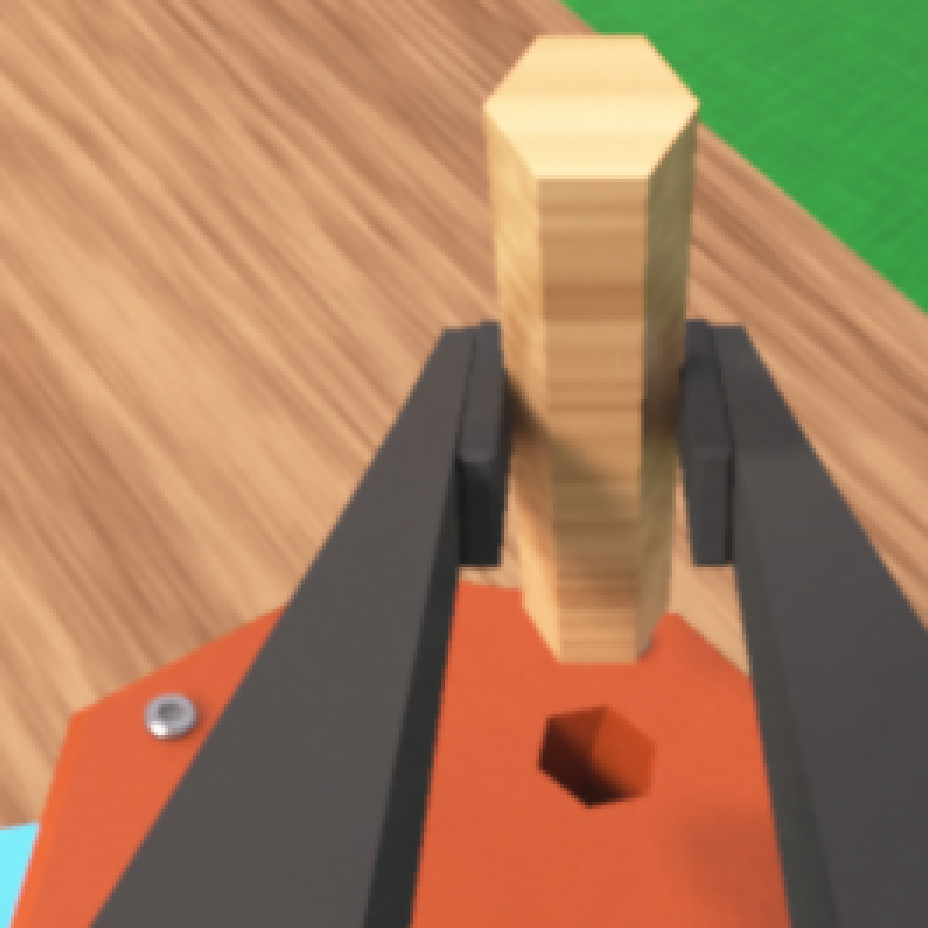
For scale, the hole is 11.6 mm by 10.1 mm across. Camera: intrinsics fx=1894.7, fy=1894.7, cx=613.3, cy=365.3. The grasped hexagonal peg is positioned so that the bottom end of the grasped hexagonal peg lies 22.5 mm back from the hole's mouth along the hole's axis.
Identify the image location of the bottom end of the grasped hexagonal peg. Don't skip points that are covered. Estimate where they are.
(597, 606)

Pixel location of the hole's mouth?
(597, 755)

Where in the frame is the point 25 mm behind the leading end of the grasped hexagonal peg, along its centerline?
(595, 436)

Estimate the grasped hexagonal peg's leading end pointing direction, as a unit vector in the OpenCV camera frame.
[0.00, 0.56, 0.83]

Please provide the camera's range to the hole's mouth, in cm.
16.9 cm

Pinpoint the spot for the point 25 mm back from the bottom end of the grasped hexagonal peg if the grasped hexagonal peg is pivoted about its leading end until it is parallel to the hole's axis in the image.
(668, 367)

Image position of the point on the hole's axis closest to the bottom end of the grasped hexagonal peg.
(653, 582)

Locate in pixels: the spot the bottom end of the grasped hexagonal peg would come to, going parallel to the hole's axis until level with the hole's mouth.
(545, 780)

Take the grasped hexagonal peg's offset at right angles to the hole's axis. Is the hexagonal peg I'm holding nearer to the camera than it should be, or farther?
It's nearer than it should be.

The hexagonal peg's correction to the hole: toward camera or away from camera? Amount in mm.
Away from camera, 4.3 mm.

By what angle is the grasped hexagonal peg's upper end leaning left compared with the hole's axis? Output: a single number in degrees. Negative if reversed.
7

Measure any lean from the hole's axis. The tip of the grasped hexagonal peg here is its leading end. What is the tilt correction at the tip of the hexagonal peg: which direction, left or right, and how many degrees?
Left, 7°

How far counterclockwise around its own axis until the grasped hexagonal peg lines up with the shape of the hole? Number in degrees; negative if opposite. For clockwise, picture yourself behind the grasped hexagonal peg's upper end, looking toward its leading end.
19

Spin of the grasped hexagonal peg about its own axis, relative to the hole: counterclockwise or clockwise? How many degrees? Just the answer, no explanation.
19° clockwise

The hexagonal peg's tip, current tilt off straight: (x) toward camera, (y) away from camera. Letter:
y
